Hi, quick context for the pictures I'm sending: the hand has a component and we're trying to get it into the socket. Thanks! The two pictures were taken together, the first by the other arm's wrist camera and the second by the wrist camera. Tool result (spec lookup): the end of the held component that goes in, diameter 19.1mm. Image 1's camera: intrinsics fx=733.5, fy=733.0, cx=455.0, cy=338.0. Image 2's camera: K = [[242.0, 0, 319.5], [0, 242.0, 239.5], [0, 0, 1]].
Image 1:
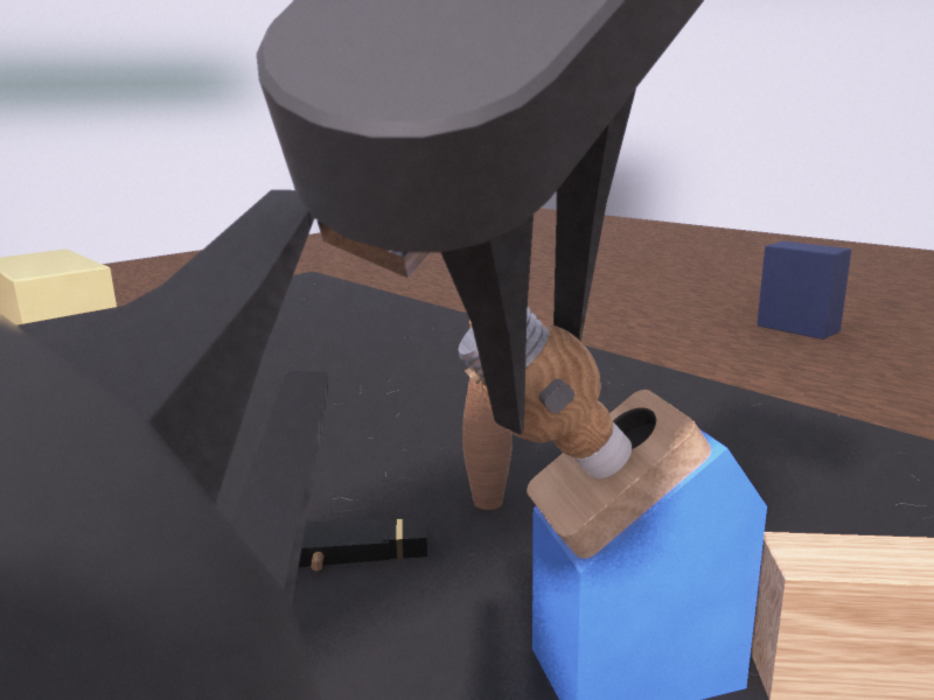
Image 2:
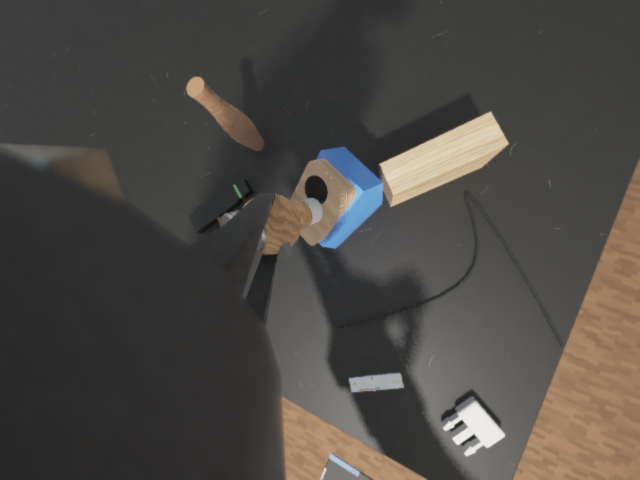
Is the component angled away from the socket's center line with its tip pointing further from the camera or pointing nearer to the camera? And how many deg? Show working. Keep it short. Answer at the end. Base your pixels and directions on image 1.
Tip at (610, 458)
30 mm back along its center line: (558, 402)
If it were straight, that would be at (566, 402)
The difference has a component of 4.6 px further from the camera
At about 1.54 px/mm, that's 4.6 / 1.54 = 3.0 mm
Its rear end leans asin(3.0 / 30) = 6° that way, so its tip points nearer to the camera
Final answer: Nearer, 6 deg
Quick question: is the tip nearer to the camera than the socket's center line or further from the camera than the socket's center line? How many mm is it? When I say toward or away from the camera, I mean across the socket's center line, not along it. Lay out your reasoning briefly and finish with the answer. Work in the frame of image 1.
Image 1: tip at (610, 458), socket at (629, 429)
Image 2: tip at (314, 209), socket at (315, 190)
Let g be the gap along the axis, d the offset away from image 1's camera, and s the offset to the right in image 1
s ≈ -11.8 mm
In image 1 it looks -4.6 mm out along the axis: 0.81 g + 0.59 d + 0.02 s = -4.6
In image 2 it looks 13.5 mm across the axis (down is positive): -0.9 d - 0.45 s = 13.5
Solving: g = 1.2 mm, d = -9.1 mm
Final answer: Nearer, 9.1 mm
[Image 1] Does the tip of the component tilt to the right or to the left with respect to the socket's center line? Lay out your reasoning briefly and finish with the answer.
Tip at (610, 458)
30 mm back along its center line: (558, 402)
If it were straight, that would be at (566, 402)
The difference has a component of 6.7 px to the left
At about 2.9 px/mm, that's 6.7 / 2.9 = 2.3 mm
Its rear end leans asin(2.3 / 30) = 4° that way, so its tip points to the right
Final answer: Right
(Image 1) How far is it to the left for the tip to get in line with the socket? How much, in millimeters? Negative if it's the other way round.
-11.8
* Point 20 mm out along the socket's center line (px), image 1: (601, 392)
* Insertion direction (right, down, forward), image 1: [0.59, 0.71, 0.38]
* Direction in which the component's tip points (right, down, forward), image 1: [0.66, 0.70, 0.28]
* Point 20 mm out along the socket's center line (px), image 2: (297, 196)
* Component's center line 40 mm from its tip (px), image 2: (270, 224)
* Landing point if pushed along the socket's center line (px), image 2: (315, 209)
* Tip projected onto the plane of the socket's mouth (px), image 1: (612, 461)
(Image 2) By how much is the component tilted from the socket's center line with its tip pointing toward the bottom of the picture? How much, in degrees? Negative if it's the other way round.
+3
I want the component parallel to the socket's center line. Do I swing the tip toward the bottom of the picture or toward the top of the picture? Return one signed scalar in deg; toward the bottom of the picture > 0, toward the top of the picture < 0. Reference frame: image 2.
-3
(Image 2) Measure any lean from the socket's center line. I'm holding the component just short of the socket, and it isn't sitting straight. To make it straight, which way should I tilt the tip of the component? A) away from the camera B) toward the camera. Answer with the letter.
A
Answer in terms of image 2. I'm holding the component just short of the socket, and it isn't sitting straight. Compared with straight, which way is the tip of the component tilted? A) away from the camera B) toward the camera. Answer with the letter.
B
